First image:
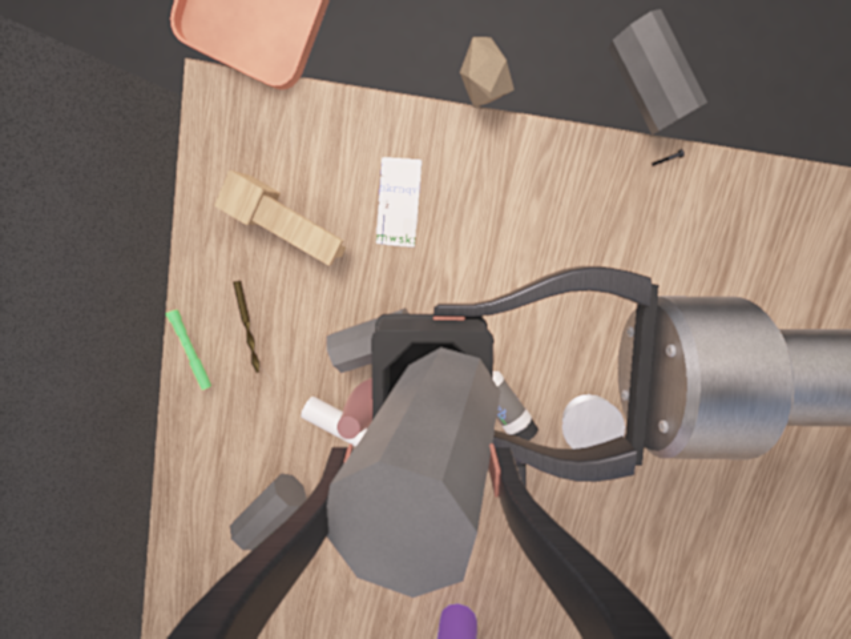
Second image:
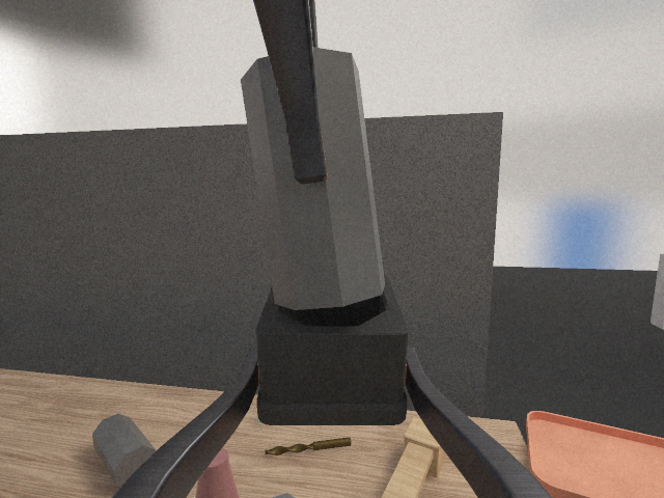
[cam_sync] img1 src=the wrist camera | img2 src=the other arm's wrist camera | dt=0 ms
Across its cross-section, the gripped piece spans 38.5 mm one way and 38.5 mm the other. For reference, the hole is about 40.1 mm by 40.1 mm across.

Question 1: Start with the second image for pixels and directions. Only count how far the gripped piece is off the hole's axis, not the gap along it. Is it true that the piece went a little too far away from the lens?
No

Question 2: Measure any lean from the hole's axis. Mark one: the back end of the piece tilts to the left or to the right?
left

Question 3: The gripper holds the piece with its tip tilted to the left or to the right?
The tip is tilted to the right.

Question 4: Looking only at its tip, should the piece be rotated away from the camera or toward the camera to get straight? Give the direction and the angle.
Away from the camera, 13.4°

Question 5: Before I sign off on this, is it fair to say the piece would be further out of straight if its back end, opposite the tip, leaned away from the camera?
Yes
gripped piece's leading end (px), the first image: [450, 395]
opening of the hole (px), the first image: [432, 390]
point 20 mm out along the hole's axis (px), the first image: [433, 407]
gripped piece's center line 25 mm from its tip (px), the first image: [438, 426]
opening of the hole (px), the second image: [332, 298]
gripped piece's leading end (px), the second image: [331, 293]
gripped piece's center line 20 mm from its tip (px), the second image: [323, 240]
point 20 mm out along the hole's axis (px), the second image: [332, 249]
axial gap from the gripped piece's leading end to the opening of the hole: 5 mm
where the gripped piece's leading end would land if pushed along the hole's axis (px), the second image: [331, 306]
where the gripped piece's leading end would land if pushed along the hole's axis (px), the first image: [449, 390]
